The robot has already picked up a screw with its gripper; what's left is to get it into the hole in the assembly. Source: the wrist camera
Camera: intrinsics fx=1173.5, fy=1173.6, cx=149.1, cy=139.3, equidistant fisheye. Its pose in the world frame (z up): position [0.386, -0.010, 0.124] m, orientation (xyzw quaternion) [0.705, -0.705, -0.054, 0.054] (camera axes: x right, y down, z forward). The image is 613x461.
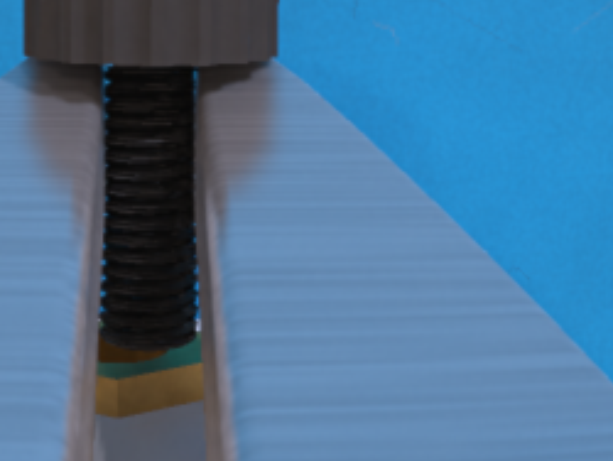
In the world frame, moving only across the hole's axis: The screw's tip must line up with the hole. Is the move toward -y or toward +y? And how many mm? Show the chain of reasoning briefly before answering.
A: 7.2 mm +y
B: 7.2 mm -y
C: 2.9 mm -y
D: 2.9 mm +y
Move to the right ≈ -2.9 mm, along [0.00, -1.00, -0.01]
Move away from the viewer ≈ 3.8 mm, along [0.00, 0.01, -1.00]
y: -2.9 × -1.0 + 3.8 × 0.01 = 2.9 mm
Final answer: D
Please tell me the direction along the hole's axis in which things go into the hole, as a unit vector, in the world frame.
[-1.00, 0.00, 0.00]
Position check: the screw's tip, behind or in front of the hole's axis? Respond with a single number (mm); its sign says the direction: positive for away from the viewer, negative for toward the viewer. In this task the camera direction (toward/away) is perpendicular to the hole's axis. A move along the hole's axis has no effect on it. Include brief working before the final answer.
Tip at (148, 336), hole at (119, 346)
Gap along the axis ≈ 2.4 mm
Pushed straight in, it lands at (148, 358)
Its miss has a component of 12.3 px toward the viewer
Scale that way ≈ 3.23 px/mm
Offset = 12.3 / 3.23 = 3.8 mm
Final answer: -3.8
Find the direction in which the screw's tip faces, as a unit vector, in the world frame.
[-1.00, 0.01, -0.01]
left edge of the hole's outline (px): (69, 346)
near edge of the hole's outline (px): (119, 363)
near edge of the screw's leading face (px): (149, 352)
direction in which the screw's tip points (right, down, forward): [-0.01, 0.99, 0.16]
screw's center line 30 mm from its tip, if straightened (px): (148, 32)
